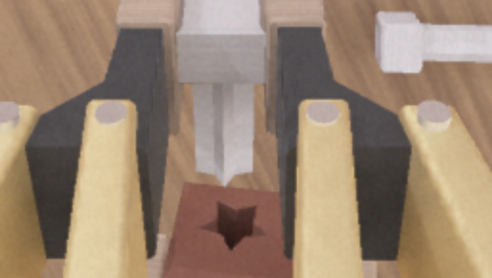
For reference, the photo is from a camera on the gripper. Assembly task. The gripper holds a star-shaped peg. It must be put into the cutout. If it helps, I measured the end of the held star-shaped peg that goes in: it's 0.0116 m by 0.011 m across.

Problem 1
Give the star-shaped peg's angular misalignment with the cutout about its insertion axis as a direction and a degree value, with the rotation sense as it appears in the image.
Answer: anticlockwise 6 deg
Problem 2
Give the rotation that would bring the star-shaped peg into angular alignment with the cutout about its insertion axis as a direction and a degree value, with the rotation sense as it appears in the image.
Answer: clockwise 6 deg
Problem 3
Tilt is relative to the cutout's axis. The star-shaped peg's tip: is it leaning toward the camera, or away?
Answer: away
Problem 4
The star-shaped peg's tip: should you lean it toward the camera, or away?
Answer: toward
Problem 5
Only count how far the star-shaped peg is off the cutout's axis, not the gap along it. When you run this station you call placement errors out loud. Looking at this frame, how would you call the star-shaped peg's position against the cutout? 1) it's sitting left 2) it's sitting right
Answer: 1
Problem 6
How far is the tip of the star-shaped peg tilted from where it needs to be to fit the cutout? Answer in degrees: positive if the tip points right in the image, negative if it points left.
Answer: +2°
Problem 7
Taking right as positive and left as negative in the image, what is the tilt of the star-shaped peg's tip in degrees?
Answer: 2°
